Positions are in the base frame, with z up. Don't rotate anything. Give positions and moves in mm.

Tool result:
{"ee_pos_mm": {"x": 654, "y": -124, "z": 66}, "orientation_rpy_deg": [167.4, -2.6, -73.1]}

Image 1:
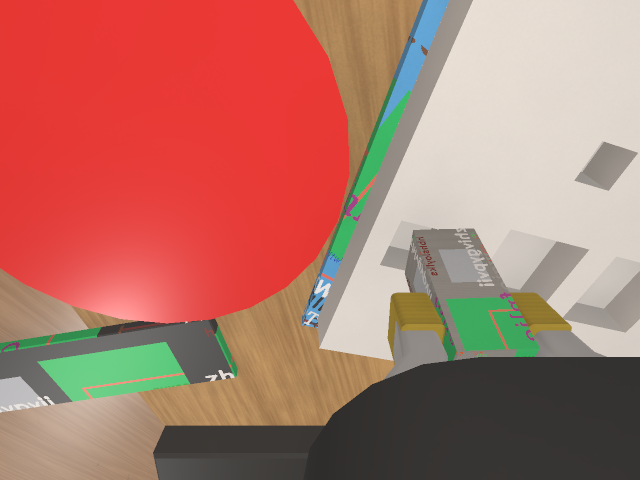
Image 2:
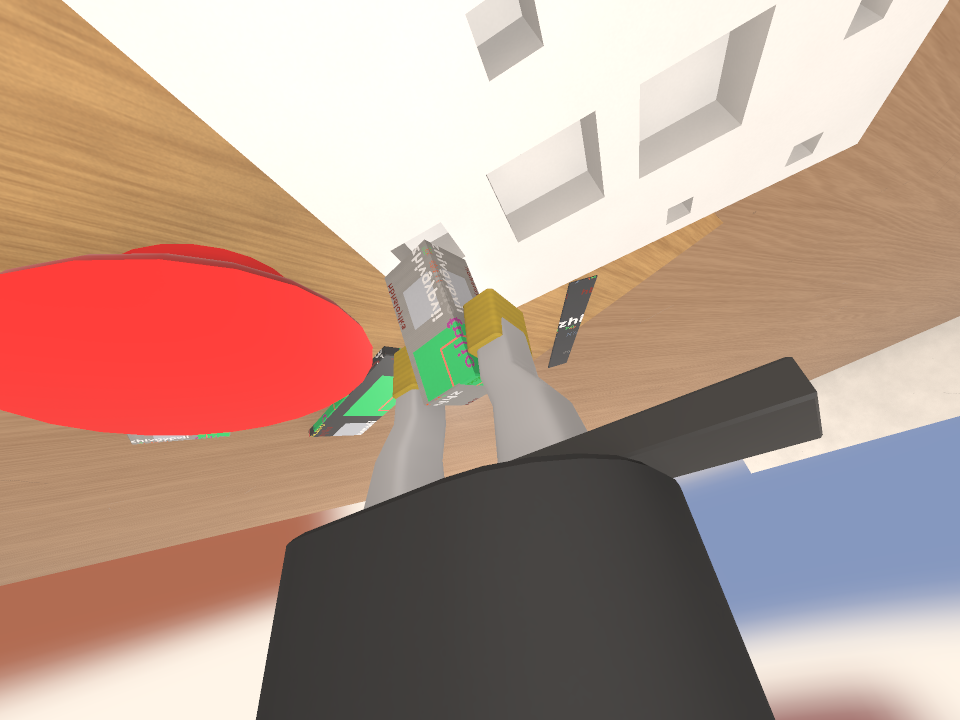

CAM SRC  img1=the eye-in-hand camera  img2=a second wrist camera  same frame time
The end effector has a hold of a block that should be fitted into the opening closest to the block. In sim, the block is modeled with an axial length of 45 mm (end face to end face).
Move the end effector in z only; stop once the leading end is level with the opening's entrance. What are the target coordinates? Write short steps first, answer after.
Now at {"x": 654, "y": -124, "z": 66}
Move by {"x": 0, "y": 0, "z": -13}
x: 654 + 0 = 654
y: -124 + 0 = -124
z: 66 - 13 = 53
Answer: {"x": 654, "y": -124, "z": 53}

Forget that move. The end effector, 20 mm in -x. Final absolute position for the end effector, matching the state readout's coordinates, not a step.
{"x": 634, "y": -124, "z": 66}
